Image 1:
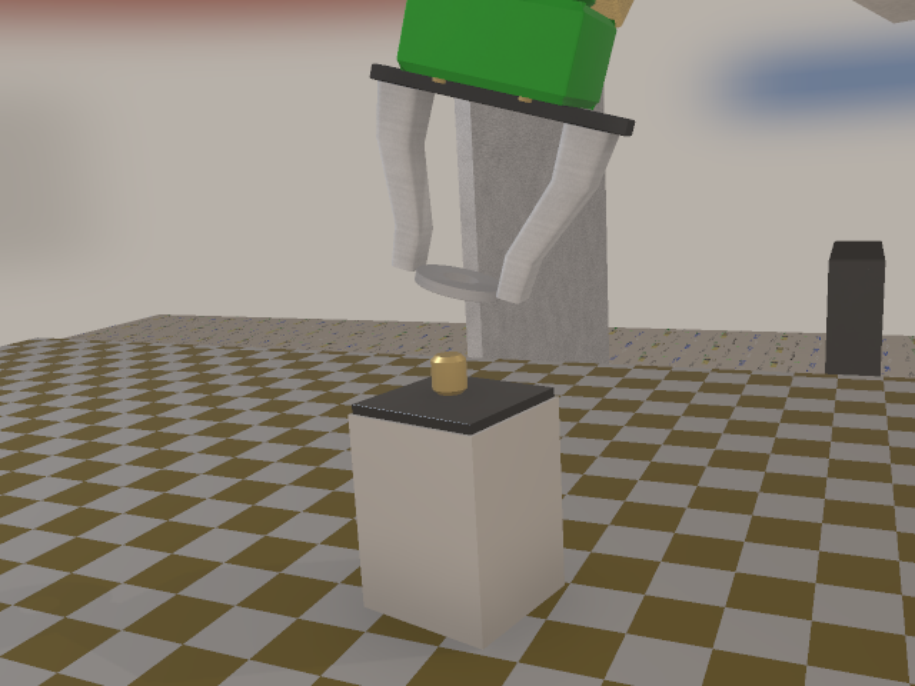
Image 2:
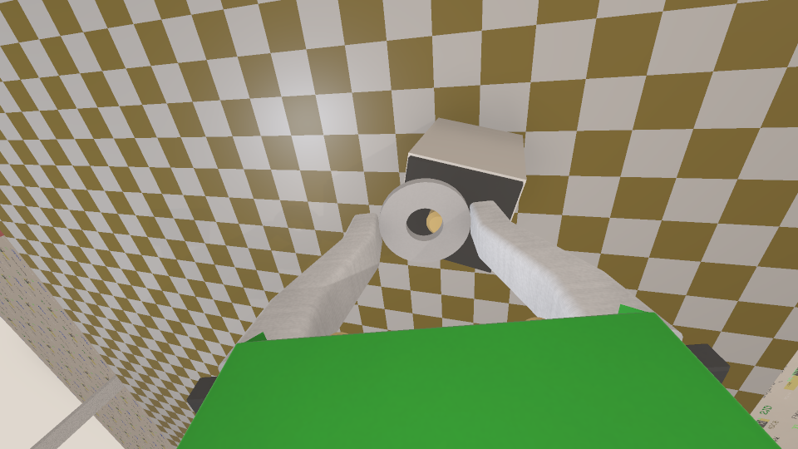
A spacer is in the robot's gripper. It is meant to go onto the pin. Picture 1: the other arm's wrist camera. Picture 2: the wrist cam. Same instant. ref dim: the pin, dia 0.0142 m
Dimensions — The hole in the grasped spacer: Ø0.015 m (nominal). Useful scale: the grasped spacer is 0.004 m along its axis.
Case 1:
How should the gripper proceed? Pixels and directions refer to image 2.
Tilt the spacer's back end 14.4° to the left and 6.6° further from the camera, pivoting on its leading end. Shift the spacer 7.2 mm to the right and 14.5 mm further from the camera. Then guide it straight on.
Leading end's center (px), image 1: (458, 288)
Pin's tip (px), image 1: (448, 354)
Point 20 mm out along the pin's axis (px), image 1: (445, 304)
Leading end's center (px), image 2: (424, 220)
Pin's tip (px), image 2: (439, 225)
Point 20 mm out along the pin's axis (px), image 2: (430, 247)
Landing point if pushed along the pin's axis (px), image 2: (435, 195)
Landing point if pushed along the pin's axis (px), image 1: (461, 345)
